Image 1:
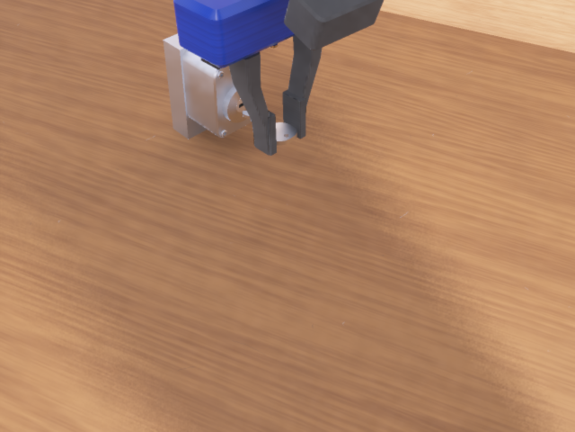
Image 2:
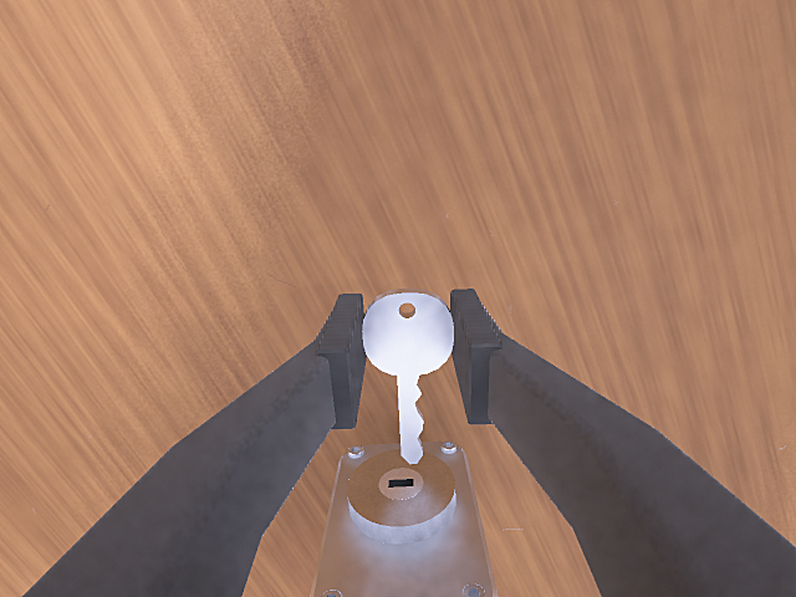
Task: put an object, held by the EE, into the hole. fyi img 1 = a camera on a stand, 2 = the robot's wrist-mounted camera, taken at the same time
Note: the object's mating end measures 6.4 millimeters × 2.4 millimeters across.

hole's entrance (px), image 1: (242, 104)
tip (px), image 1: (243, 112)
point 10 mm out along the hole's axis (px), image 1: (251, 110)
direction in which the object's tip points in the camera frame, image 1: [-0.69, -0.46, 0.56]
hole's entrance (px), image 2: (401, 483)
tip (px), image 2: (413, 461)
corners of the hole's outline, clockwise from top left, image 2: (388, 480), (413, 478), (413, 486), (388, 487)
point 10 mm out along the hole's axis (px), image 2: (398, 452)
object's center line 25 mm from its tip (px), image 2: (410, 383)
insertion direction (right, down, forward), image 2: [0.06, 0.95, 0.30]
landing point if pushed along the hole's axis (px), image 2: (414, 475)
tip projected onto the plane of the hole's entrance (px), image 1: (238, 109)
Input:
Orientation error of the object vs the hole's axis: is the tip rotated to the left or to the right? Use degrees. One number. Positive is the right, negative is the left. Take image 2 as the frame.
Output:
-1
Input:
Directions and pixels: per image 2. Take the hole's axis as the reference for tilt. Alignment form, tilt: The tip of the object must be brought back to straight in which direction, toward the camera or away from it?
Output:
The tip must be brought back 4° toward the camera.
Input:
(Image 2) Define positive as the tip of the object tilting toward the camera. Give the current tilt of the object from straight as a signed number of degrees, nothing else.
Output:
-4
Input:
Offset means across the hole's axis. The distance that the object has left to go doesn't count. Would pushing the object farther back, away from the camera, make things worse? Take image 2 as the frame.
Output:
Yes
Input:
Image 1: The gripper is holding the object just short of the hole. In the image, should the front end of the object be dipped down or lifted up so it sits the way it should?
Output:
up
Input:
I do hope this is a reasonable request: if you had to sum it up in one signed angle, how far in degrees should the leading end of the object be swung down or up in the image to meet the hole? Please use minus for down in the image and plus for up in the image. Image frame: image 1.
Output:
+2°
